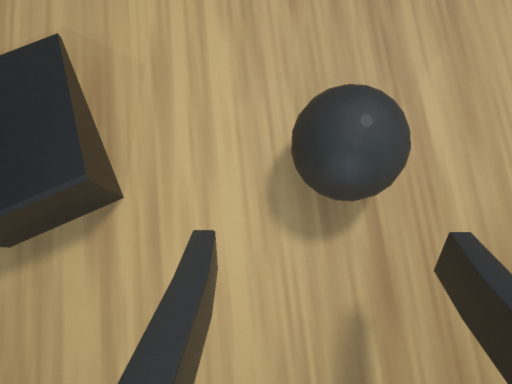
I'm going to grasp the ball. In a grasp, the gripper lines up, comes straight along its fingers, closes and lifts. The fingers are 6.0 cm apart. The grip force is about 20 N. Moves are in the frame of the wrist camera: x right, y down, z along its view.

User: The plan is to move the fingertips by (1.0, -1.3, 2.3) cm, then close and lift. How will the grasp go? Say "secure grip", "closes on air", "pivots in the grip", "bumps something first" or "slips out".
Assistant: slips out

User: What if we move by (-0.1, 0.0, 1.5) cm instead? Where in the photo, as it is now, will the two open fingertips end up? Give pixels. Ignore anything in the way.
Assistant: (219, 242) and (411, 243)
